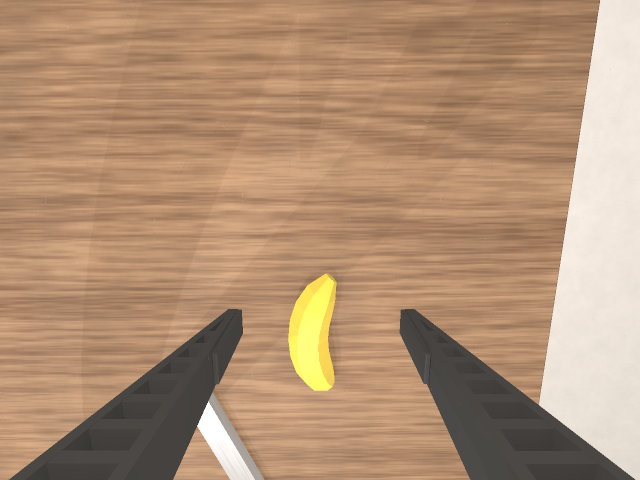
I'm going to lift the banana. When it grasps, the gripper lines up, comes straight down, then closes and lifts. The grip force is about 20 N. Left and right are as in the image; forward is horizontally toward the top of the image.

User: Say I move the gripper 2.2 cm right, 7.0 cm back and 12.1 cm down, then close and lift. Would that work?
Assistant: No.

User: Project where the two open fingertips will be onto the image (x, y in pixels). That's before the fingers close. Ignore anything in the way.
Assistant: (302, 332) and (388, 332)

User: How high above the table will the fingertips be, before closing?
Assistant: 1.1 cm

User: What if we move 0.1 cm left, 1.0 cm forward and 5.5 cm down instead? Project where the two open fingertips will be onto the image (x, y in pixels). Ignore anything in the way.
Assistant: (260, 269) and (379, 268)

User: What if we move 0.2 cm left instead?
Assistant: (237, 321) and (395, 321)
